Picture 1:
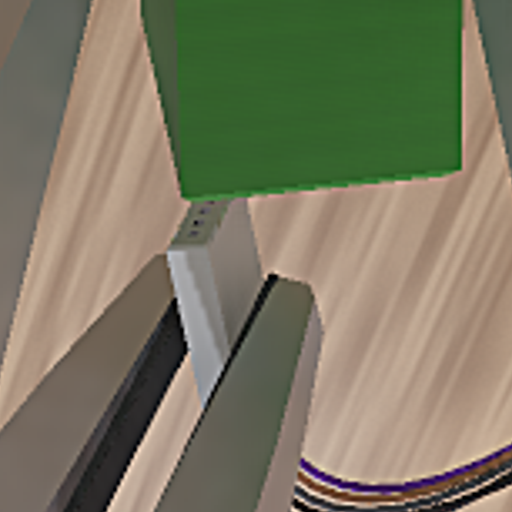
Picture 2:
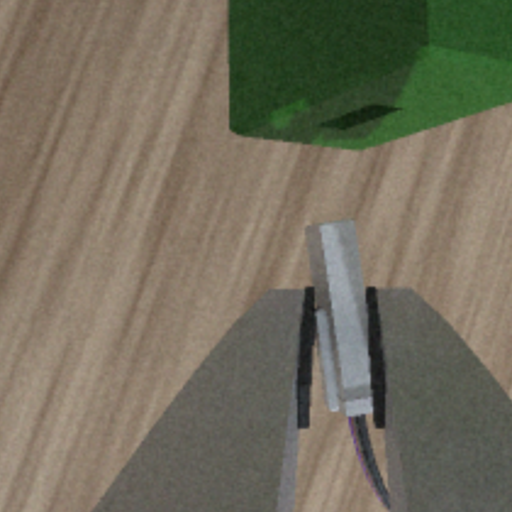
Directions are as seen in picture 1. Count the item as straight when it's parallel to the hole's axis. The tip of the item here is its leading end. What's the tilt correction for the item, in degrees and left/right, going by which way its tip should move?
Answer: 9° right
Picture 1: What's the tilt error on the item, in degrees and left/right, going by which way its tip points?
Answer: 9° left
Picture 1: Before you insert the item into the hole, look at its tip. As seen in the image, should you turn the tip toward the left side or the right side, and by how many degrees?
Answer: The right side, 9 degrees
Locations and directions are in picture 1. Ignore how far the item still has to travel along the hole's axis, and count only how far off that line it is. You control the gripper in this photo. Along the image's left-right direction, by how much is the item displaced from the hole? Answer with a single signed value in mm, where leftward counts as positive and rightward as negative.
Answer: +5.1 mm
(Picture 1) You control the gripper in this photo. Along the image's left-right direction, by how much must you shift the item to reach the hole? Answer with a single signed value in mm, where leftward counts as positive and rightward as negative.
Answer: -5.1 mm
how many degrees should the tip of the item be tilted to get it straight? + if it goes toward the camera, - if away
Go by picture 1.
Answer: -4°
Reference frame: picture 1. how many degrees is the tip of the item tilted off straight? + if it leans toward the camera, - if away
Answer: +4°
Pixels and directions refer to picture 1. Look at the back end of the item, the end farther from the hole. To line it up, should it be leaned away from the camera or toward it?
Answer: Toward it
